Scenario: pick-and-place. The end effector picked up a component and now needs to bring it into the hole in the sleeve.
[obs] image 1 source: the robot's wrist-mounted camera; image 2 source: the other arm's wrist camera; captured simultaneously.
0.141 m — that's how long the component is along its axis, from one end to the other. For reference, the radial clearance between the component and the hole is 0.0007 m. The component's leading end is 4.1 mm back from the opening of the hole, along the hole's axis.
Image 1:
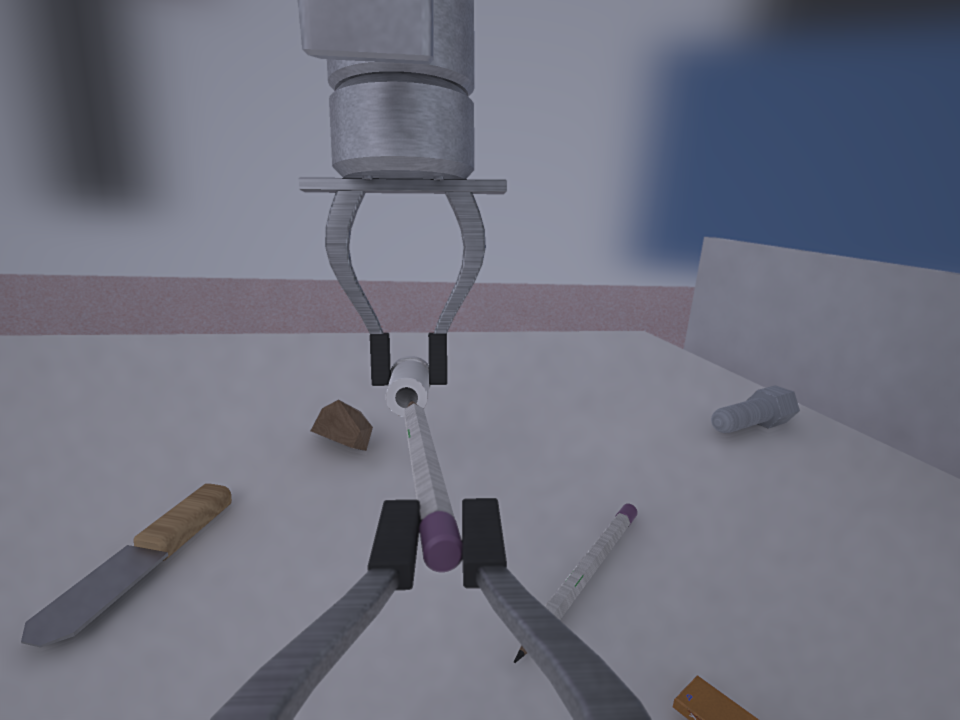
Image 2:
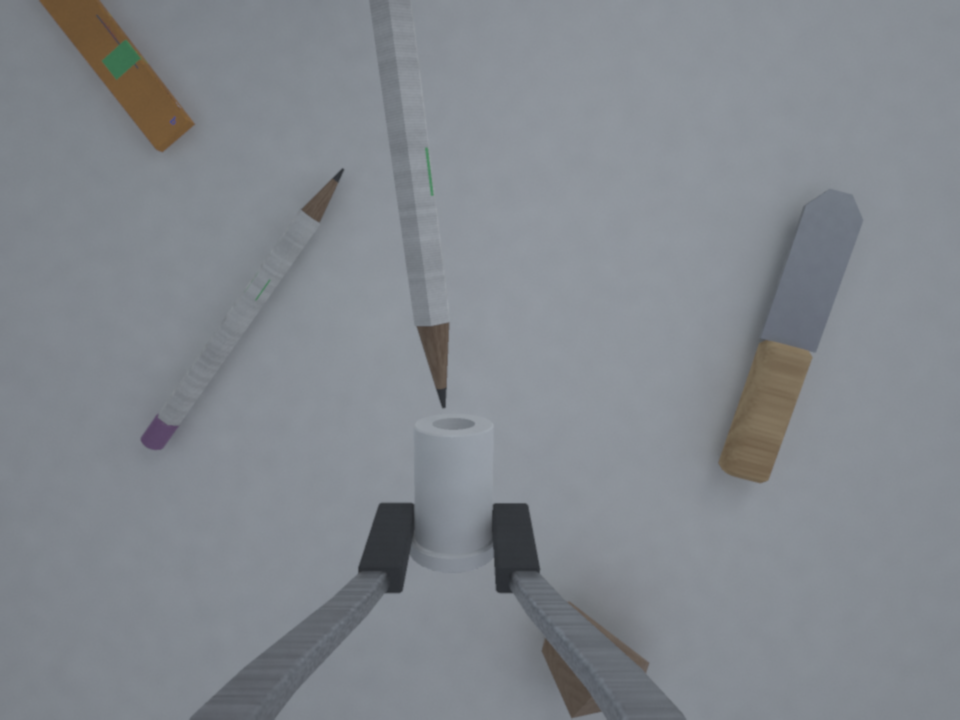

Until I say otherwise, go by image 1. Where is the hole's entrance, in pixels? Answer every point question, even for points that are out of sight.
(406, 397)

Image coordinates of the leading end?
(411, 401)

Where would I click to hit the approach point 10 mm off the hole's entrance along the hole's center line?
(405, 405)

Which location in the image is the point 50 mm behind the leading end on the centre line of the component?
(418, 433)

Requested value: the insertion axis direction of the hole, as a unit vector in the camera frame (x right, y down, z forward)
[-0.07, -0.29, 0.96]

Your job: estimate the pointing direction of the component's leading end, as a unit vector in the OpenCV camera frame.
[-0.18, -0.20, 0.96]

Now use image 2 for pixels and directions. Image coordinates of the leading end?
(443, 407)

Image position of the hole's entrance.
(453, 423)

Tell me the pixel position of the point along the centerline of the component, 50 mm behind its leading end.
(417, 206)

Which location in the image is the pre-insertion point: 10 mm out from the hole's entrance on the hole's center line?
(453, 385)

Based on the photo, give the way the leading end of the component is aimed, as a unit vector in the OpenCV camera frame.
[0.10, 0.96, 0.26]

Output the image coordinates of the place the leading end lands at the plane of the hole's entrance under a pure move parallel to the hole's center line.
(443, 423)

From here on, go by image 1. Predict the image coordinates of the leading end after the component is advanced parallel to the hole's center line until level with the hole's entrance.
(411, 398)

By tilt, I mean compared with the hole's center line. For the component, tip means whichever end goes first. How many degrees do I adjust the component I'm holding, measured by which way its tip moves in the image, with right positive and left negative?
6°

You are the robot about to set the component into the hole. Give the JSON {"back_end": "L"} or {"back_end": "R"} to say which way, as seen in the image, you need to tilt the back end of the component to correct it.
{"back_end": "L"}

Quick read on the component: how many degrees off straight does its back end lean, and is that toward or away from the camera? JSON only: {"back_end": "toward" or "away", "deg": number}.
{"back_end": "toward", "deg": 6}

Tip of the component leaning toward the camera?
No

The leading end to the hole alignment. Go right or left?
Left

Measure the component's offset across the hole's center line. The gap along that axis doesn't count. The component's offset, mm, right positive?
3 mm

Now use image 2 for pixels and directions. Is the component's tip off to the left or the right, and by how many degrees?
The right, 7°
